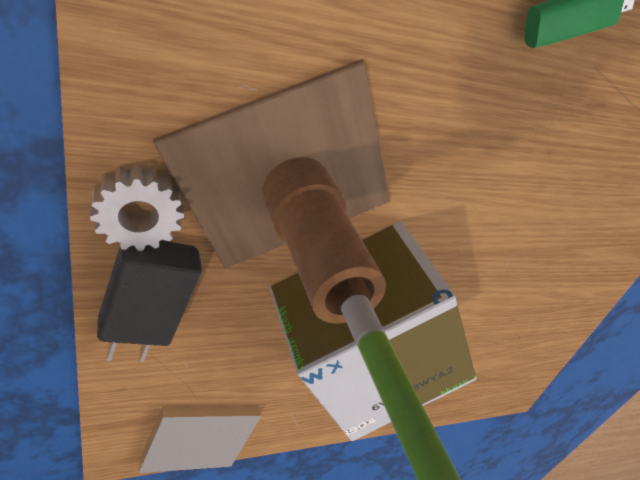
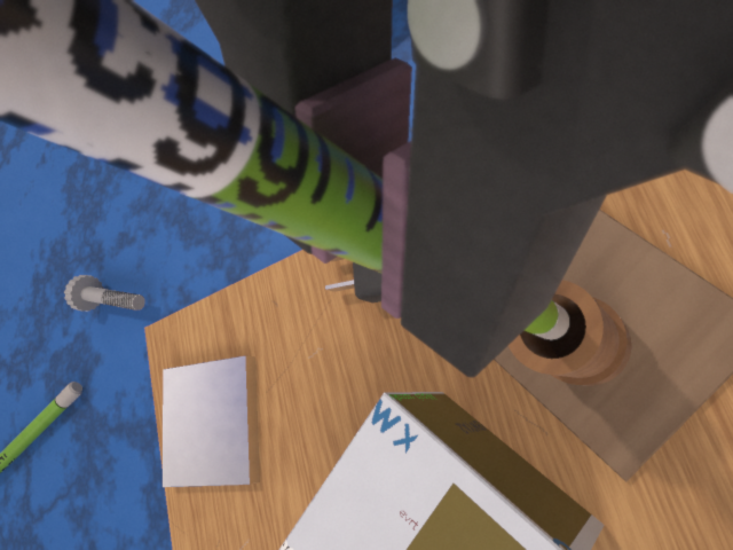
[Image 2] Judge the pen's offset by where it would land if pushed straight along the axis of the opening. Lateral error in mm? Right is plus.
1 mm
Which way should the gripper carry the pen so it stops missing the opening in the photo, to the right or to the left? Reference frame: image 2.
It should carry it to the left.
